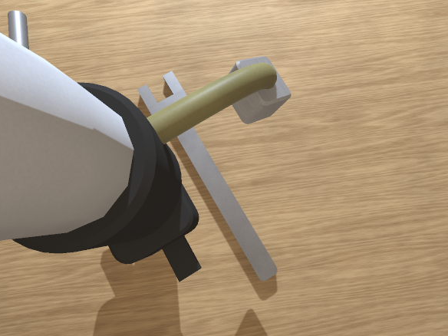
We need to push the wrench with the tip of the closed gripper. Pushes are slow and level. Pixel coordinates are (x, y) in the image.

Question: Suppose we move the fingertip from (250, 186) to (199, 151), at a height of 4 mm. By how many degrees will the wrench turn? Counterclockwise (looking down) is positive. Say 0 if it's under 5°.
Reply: 0
